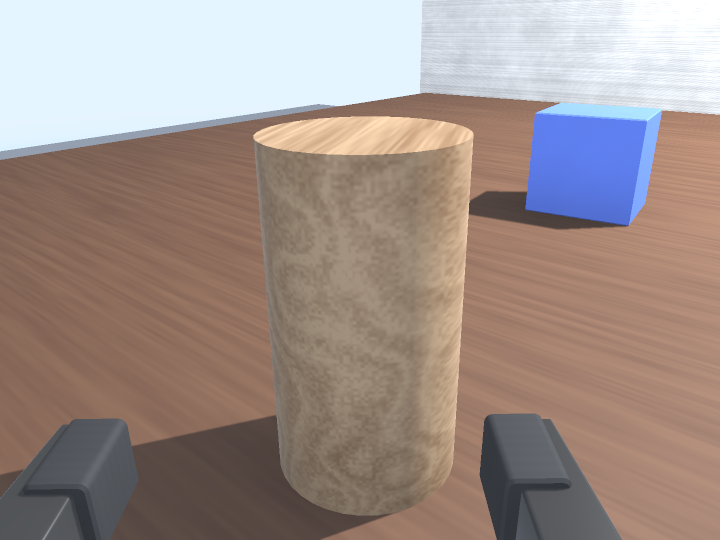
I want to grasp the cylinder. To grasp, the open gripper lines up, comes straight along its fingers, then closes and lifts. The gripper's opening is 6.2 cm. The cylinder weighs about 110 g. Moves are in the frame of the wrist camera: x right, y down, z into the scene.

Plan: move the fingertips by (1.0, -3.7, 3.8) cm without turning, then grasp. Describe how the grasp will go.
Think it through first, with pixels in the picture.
Open fingertips: (234, 252) and (489, 249)
Their height above the table: 6.5 cm
Way in: clear.
The fingers overlap it by 2.0 cm from their tips.
Width at the pads: 4.8 cm
Once gripped, the pads press on it about 10° from head-on.
Weight: about 110 g
Center of mass: (365, 309)
The pads can hold that.
Answer: It's held firmly, and lifts cleanly.

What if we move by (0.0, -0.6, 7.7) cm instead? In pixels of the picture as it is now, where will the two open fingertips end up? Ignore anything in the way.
(230, 353) and (429, 350)

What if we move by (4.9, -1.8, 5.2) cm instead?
(390, 323) and (622, 320)
